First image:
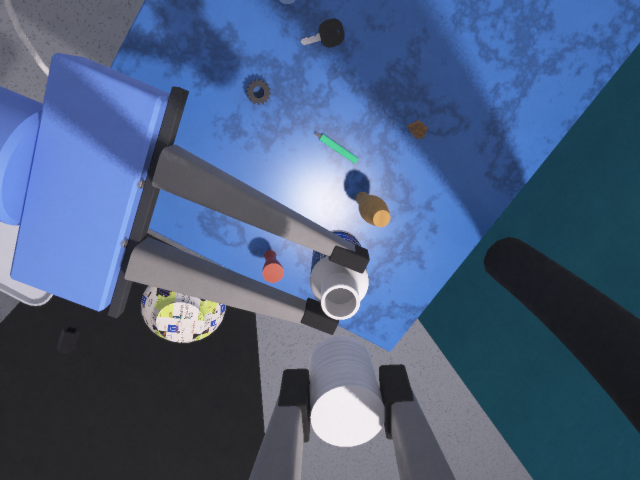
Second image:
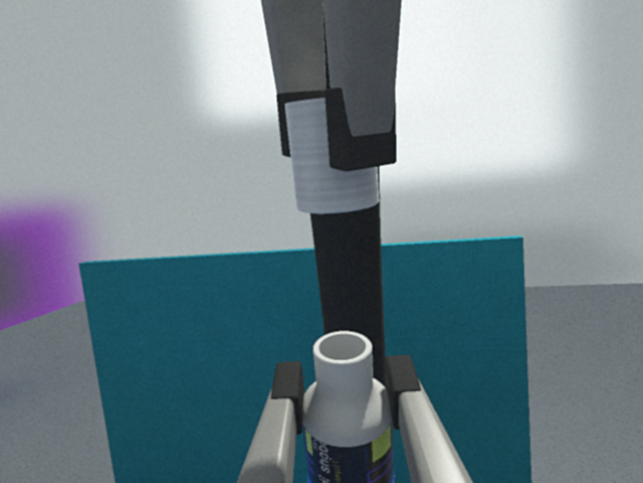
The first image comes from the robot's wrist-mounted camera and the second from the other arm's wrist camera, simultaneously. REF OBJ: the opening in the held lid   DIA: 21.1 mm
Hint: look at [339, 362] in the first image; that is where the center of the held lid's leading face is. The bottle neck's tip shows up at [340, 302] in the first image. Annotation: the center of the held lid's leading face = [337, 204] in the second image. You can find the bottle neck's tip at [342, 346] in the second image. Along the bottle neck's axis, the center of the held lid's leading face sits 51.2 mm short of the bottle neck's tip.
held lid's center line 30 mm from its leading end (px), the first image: [347, 415]
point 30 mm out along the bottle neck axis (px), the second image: [337, 267]
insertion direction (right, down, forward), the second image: [0.07, 0.94, 0.32]
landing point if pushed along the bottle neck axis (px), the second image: [346, 347]
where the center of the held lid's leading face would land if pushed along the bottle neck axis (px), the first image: [337, 304]
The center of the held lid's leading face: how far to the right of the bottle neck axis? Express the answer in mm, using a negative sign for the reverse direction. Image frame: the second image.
+1.5
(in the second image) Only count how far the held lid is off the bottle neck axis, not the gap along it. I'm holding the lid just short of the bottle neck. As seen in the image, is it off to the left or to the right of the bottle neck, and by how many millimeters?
To the right, 1.5 mm
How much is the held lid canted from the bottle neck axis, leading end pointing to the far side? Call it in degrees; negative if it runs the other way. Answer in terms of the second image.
-4
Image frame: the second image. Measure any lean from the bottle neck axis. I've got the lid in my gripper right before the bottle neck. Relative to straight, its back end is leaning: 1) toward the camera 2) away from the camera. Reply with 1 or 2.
2
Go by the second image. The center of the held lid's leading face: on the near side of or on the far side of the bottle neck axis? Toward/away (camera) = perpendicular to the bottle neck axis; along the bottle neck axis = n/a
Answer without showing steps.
near side
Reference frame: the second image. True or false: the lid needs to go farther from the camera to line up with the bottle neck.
True
